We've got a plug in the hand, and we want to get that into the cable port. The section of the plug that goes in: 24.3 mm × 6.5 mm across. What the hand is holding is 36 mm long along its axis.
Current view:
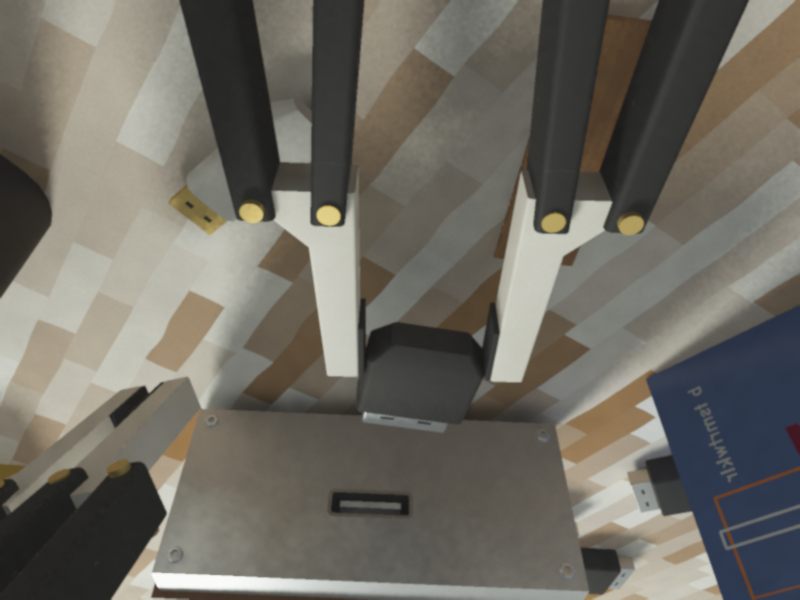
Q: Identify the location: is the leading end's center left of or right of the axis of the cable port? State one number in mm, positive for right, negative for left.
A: 8.2
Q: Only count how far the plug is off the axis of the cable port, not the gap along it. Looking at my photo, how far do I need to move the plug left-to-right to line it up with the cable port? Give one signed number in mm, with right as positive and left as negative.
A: -8.2 mm
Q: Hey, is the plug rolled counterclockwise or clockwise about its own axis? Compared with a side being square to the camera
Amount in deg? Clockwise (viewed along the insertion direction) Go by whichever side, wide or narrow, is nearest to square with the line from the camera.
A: Counterclockwise, 16°
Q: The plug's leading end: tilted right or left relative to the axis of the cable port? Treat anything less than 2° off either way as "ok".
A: Left
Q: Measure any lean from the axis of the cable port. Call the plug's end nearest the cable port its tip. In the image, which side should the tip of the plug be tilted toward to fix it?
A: Right
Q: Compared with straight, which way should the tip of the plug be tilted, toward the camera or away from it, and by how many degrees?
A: Toward the camera, 2°
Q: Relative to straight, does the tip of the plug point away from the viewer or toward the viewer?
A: away
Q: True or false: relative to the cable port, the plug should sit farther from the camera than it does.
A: False
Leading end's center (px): [403, 418]
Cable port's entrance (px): [370, 503]
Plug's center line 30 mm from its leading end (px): [426, 354]
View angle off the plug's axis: 35°
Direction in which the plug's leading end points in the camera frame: [-0.18, 0.69, 0.70]
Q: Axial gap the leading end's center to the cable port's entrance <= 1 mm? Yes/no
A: No
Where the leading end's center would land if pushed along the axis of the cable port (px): [397, 483]
